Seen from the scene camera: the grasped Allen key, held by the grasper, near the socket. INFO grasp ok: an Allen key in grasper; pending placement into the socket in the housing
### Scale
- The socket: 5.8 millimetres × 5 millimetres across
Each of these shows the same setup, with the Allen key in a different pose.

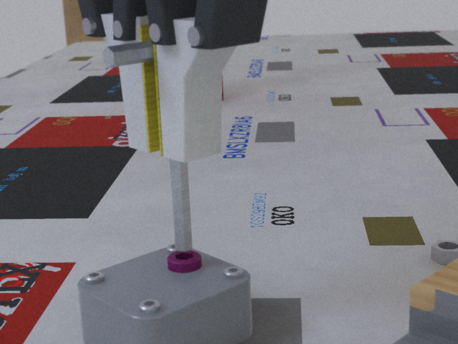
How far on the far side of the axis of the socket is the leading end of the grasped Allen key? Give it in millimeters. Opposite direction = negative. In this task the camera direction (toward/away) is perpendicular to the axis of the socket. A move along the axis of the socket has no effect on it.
0
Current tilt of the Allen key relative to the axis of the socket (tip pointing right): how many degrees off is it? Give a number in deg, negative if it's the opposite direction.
0
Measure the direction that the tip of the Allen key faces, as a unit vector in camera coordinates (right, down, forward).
[0.04, 0.96, 0.28]

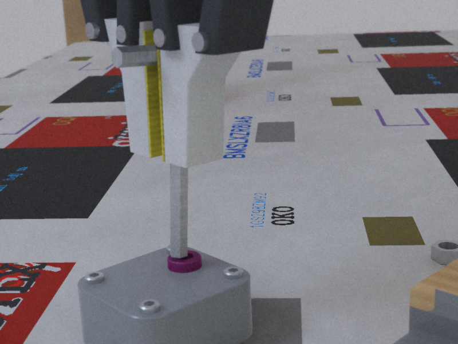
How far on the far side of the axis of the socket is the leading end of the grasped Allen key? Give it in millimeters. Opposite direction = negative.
-1
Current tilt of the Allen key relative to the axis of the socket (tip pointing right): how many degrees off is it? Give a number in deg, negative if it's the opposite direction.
-4
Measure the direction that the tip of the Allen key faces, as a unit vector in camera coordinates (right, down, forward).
[-0.02, 0.97, 0.25]

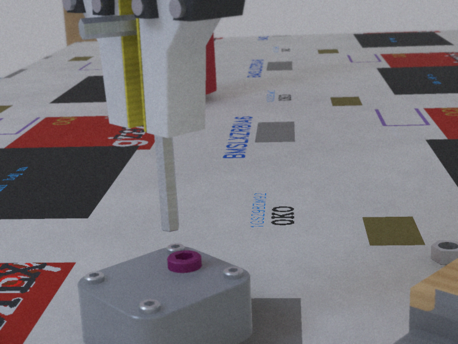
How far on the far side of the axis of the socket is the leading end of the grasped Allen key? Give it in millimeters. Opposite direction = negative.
-1
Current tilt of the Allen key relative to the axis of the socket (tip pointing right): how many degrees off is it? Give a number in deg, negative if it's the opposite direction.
+1
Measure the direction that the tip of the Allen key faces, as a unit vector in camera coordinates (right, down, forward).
[0.06, 0.97, 0.24]

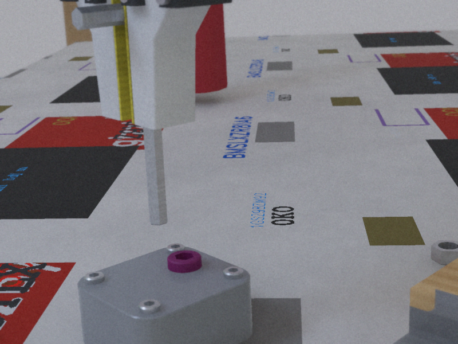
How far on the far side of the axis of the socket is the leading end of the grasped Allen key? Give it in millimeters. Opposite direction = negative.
-4
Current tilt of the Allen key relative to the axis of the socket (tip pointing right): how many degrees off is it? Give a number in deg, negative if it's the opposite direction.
0
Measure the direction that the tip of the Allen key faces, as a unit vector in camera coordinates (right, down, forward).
[0.04, 0.96, 0.28]

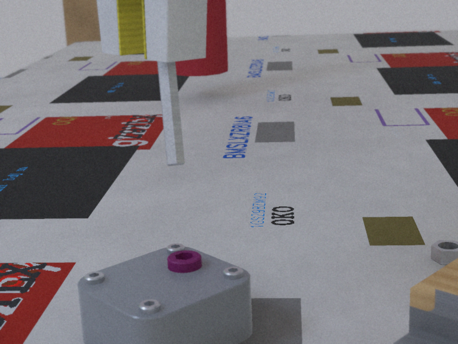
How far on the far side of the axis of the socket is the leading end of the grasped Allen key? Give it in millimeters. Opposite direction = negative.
-5
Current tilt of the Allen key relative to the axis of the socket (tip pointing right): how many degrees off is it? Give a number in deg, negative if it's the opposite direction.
+2
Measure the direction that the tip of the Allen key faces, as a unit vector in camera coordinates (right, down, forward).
[0.10, 0.99, -0.04]

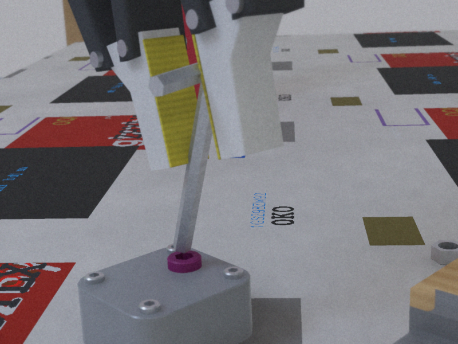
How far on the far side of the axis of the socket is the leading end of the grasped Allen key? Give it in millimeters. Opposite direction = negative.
+1
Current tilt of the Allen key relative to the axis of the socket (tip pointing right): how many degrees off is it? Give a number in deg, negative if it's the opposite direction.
-11
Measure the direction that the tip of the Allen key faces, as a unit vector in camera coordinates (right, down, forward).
[-0.17, 0.83, 0.53]

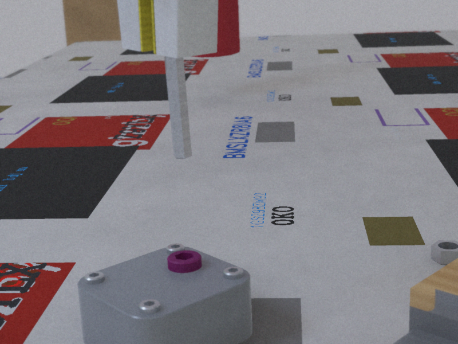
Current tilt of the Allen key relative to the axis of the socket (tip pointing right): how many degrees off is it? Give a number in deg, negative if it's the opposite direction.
+2
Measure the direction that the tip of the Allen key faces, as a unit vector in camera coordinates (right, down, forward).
[0.07, 0.95, 0.31]

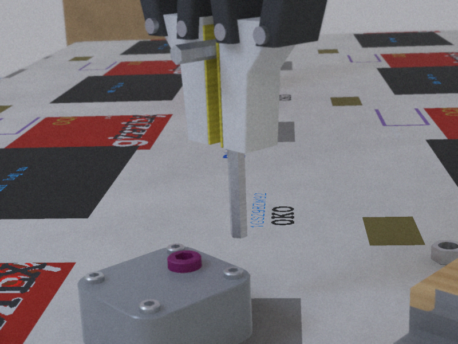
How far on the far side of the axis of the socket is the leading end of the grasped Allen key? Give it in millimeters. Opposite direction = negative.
+13
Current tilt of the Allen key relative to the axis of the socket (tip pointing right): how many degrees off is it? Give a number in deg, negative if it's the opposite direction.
0
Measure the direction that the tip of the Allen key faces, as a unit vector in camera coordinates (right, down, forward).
[0.04, 0.96, 0.28]
